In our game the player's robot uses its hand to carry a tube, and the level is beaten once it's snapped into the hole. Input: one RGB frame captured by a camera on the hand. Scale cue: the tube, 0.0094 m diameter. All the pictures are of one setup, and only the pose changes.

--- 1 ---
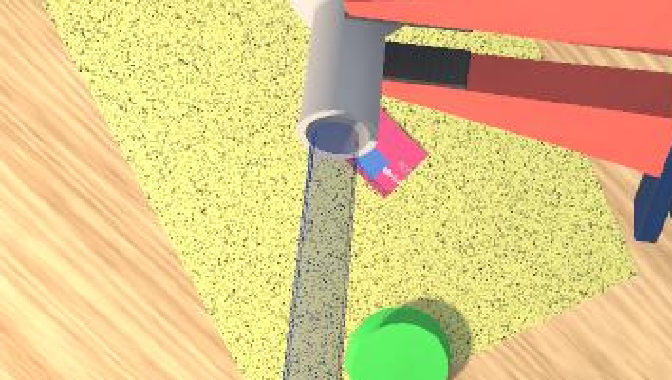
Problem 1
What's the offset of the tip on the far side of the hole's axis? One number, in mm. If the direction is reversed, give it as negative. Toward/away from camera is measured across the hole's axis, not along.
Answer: -3

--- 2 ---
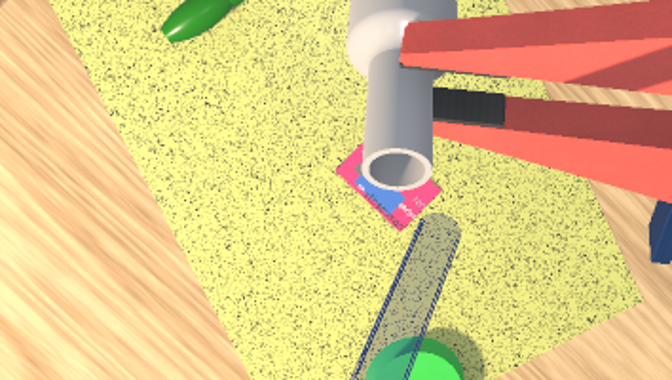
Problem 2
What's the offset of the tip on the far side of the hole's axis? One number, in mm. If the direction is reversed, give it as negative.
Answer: -6

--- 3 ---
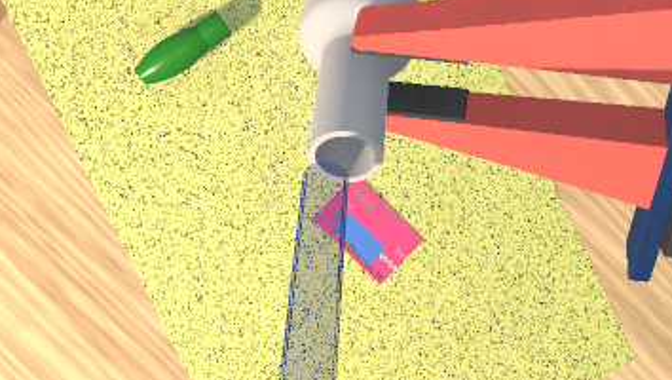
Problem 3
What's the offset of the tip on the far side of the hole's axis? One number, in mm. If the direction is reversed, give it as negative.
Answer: -2

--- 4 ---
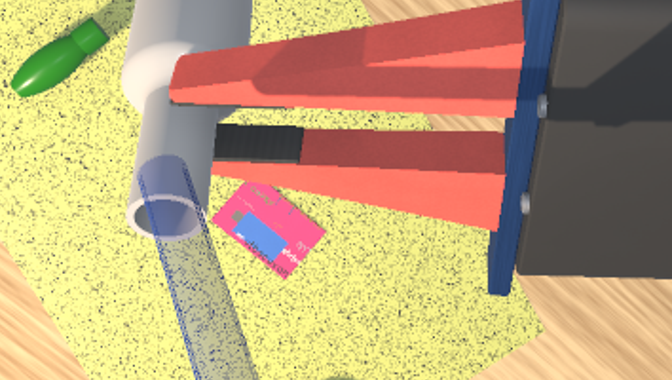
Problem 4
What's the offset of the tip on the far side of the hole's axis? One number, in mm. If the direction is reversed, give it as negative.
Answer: -17

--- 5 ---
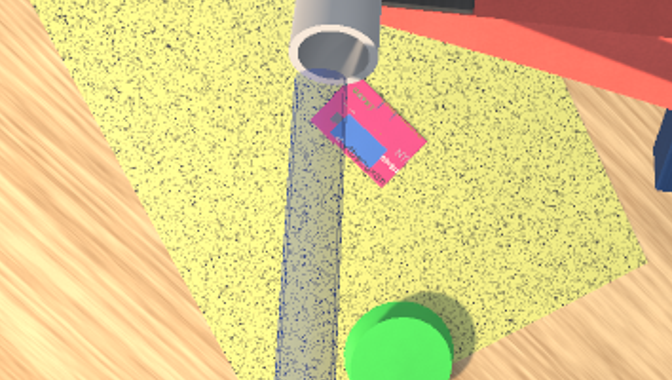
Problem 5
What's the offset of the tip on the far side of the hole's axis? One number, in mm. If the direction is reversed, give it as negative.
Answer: 1

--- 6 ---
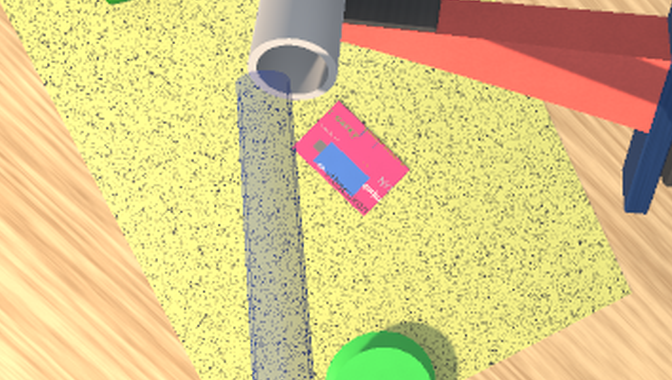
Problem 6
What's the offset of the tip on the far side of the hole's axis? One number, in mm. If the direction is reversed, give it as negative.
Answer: -1

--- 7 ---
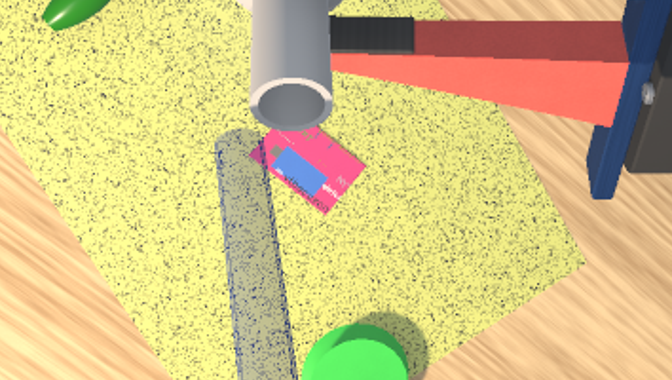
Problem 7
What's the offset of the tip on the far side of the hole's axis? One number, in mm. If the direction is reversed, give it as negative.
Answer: 5

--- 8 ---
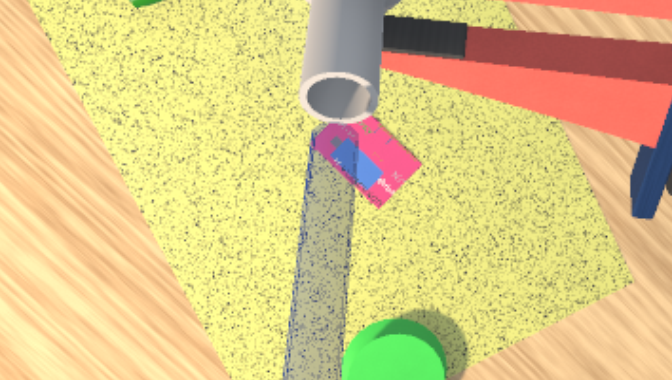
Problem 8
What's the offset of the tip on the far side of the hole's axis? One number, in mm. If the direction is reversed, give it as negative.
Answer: 0
